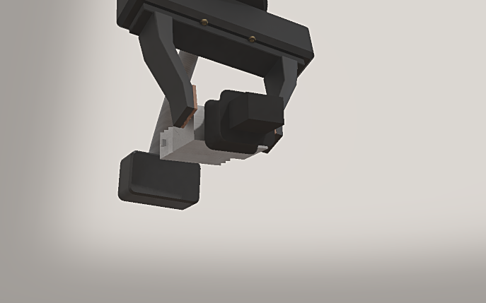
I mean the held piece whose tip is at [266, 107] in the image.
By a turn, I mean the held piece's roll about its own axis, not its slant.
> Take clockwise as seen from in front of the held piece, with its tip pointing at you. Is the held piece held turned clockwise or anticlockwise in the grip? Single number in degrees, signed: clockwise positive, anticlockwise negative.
-9
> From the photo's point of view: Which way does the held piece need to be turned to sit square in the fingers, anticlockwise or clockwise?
clockwise
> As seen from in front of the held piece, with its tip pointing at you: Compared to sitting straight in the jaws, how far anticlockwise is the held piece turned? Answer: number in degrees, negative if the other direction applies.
9
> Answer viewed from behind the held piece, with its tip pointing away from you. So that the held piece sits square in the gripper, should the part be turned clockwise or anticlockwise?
anticlockwise
